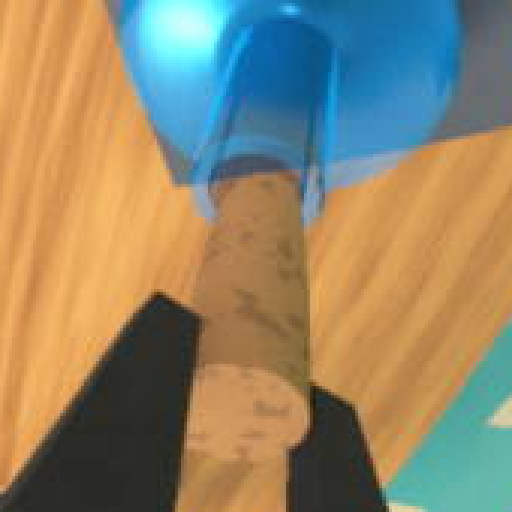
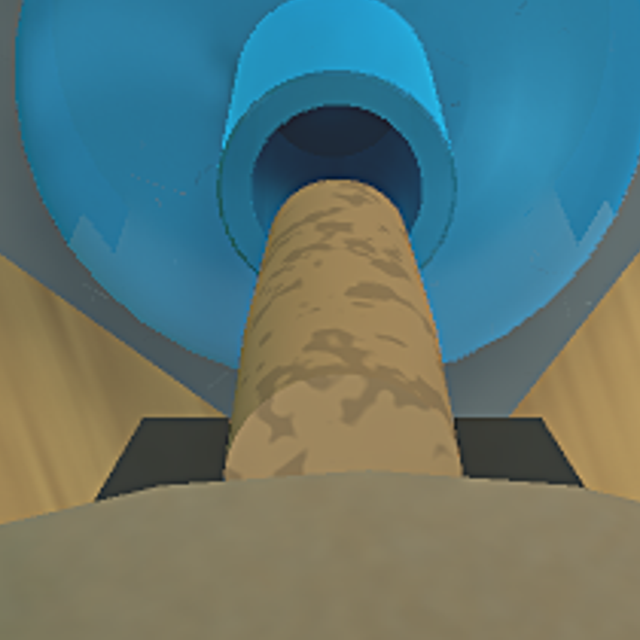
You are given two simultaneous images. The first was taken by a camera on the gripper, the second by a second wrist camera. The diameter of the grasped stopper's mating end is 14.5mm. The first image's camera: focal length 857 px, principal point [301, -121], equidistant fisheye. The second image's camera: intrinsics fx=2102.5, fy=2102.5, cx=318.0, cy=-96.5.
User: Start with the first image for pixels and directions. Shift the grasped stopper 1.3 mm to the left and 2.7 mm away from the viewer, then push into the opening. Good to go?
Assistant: Not yet. Tilt the grasped stopper's back end 2° to the left and 5° away from the viewer, pivoting on its tip. Then make that move, and push it straight in.
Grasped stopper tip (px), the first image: [261, 207]
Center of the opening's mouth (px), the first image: [255, 193]
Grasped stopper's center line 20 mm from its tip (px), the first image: [250, 294]
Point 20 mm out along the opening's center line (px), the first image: [235, 279]
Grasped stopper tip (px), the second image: [338, 245]
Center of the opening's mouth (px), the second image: [336, 189]
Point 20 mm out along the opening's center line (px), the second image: [339, 256]
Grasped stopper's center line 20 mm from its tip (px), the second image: [340, 346]
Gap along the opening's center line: 6.7 mm
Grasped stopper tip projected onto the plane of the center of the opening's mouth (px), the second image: [337, 223]
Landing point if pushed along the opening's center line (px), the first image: [267, 181]
